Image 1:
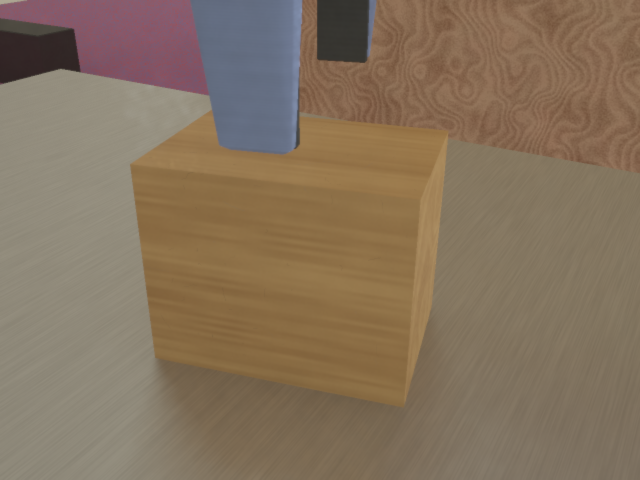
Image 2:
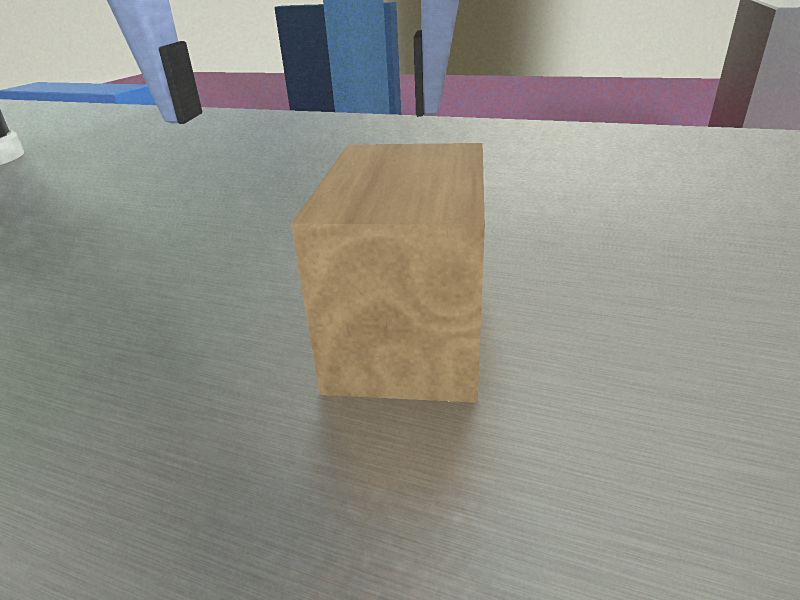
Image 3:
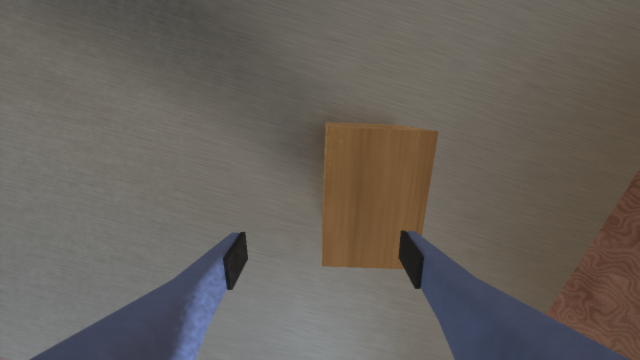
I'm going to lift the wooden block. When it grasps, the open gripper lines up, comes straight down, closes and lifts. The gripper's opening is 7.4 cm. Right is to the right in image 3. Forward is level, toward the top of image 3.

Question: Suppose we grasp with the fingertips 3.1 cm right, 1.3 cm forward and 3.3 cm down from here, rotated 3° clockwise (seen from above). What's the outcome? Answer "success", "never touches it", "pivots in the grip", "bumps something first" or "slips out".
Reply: success
